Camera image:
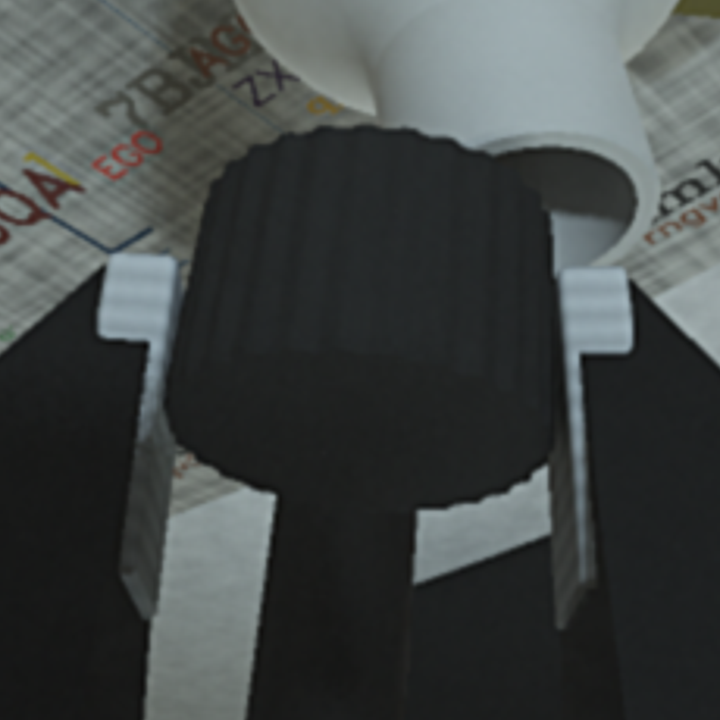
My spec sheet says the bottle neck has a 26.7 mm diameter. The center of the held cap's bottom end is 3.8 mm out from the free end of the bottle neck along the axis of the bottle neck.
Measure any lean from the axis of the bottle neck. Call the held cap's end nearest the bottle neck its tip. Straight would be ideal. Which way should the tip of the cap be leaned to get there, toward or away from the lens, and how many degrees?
Away from the lens, 2°

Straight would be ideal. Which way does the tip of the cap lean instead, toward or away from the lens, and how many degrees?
Toward the lens, 2°

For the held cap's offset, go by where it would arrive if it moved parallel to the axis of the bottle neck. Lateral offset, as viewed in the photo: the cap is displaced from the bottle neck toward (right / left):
Left

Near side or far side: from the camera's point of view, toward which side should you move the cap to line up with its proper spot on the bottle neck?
Far side

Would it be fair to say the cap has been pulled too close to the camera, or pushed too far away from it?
pulled

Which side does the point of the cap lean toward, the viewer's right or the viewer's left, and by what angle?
The viewer's right, 9°

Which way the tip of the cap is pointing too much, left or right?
It points too much to the right.
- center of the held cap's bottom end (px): (377,234)
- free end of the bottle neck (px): (526,221)
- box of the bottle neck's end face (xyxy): [393, 132, 655, 297]
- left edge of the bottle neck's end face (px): (394,241)
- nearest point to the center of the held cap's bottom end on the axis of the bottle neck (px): (532,252)
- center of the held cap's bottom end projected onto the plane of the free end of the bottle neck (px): (374,202)
